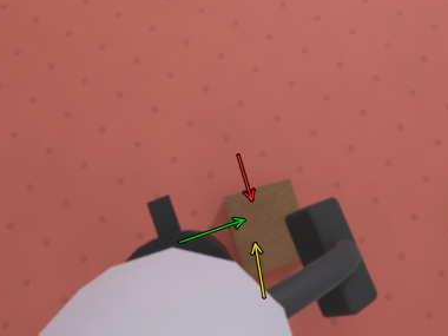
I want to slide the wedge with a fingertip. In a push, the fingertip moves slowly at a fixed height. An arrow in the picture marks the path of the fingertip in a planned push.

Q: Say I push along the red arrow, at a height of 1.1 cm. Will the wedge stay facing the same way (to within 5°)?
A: Yes
